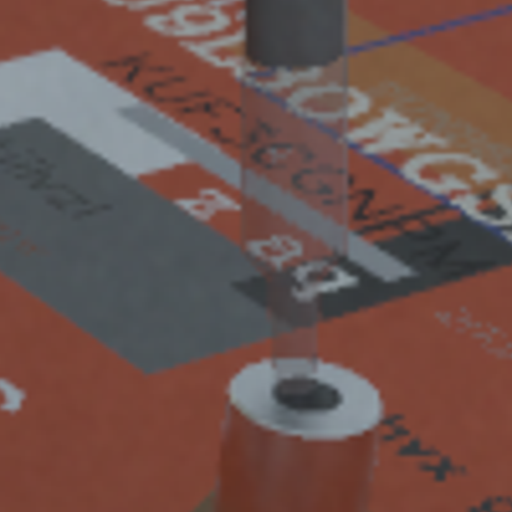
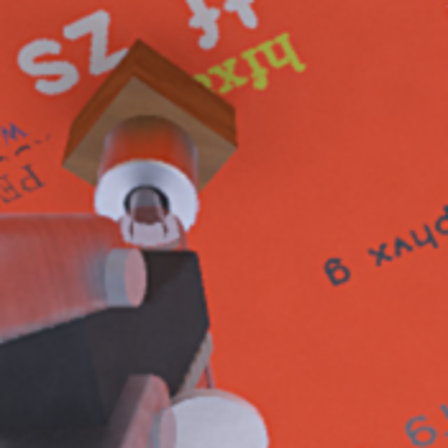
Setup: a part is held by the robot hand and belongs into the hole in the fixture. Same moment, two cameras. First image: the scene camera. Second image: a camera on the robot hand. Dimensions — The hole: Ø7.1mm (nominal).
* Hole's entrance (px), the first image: x=306, y=394
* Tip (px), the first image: x=294, y=385
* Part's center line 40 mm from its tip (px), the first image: x=293, y=18
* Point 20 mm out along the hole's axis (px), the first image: x=331, y=222
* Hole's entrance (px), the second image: x=147, y=205
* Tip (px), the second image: x=145, y=200
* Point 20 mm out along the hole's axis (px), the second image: x=141, y=270
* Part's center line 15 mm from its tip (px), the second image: x=149, y=238
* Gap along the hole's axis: 1.2 mm
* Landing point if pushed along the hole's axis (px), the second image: x=145, y=197
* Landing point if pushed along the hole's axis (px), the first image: x=293, y=395
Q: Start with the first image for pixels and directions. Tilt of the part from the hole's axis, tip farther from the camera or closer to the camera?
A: Closer
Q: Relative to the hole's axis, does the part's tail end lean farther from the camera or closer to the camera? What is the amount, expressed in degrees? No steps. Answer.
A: Farther, 3°
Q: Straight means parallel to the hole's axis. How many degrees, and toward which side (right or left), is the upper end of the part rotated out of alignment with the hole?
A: 7° to the left
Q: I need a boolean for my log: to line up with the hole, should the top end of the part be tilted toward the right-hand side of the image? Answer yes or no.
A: yes
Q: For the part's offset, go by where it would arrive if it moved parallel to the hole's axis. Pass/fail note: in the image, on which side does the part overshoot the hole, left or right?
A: Left
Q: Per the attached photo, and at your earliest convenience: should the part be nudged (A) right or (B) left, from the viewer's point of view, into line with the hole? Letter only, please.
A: A
